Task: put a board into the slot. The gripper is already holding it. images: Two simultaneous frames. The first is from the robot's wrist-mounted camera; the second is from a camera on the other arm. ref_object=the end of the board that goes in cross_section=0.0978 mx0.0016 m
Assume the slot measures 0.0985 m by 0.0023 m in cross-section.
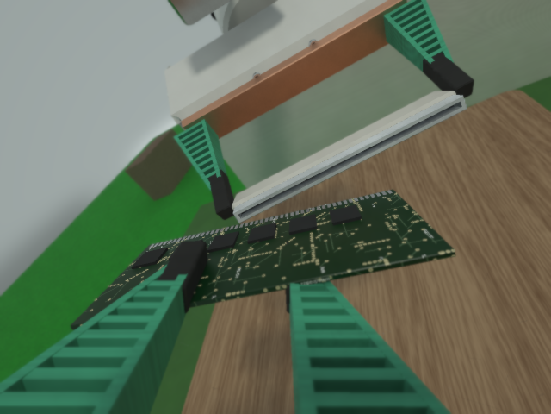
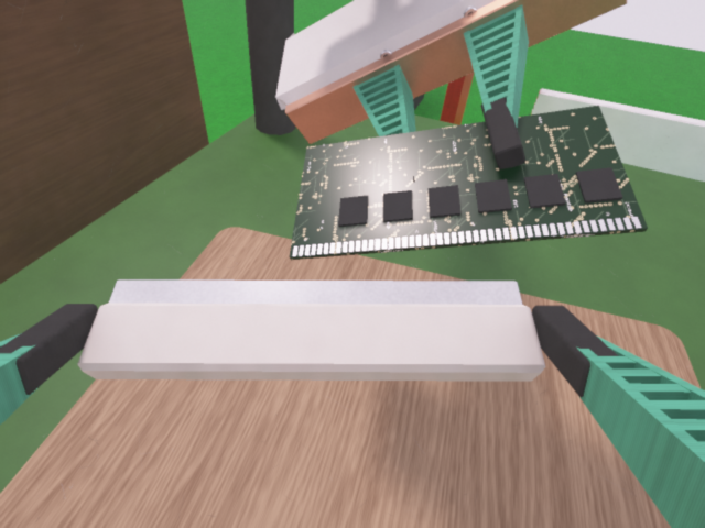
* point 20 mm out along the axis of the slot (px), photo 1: x=354, y=176

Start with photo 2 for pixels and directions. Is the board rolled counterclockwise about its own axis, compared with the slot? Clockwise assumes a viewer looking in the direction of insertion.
no

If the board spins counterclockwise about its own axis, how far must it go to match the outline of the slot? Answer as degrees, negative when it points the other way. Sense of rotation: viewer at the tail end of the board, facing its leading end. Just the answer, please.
13

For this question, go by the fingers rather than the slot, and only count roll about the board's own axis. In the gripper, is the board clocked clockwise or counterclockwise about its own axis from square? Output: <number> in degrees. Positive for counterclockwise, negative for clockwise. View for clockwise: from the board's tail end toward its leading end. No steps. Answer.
15
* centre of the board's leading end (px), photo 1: x=264, y=220

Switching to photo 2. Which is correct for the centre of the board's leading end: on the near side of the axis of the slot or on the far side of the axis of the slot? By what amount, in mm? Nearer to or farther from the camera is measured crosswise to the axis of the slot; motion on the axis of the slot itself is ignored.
far side, 5.4 mm

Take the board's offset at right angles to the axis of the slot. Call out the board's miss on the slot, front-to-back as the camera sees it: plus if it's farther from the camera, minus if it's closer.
+5.4 mm
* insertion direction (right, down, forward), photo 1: [0.00, -0.34, 0.94]

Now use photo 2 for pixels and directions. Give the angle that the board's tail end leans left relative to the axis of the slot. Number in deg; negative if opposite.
-3

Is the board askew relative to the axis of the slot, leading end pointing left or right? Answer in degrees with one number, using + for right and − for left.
-3
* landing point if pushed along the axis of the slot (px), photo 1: x=265, y=207
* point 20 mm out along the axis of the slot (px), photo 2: x=321, y=225
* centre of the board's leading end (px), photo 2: x=451, y=245

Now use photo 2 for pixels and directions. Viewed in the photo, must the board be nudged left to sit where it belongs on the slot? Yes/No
Yes

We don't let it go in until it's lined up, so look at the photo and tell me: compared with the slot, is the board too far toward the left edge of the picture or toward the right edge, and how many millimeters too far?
Toward the right edge, 36.8 mm
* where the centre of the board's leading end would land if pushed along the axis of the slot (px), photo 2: x=458, y=289
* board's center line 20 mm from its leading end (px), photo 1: x=259, y=242
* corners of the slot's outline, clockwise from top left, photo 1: x=241, y=212, x=455, y=103, x=457, y=109, x=244, y=217
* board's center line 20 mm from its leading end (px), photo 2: x=446, y=192
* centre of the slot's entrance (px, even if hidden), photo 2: x=317, y=285
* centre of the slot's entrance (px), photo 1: x=343, y=163
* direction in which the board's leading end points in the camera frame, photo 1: [0.06, -0.33, 0.94]

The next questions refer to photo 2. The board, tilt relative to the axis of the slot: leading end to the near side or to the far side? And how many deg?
far side, 2°

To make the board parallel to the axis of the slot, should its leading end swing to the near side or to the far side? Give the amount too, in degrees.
near side, 2°
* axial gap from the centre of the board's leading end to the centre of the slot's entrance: 14.2 mm
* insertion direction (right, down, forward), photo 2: [0.00, 0.84, -0.55]

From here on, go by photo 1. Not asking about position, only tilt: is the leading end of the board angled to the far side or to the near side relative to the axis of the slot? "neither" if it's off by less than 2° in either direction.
neither

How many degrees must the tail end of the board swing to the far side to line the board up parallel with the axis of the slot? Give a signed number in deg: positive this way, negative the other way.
1

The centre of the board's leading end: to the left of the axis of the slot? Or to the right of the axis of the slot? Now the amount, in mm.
left, 36.2 mm

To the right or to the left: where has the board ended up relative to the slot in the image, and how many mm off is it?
To the left, 36.2 mm
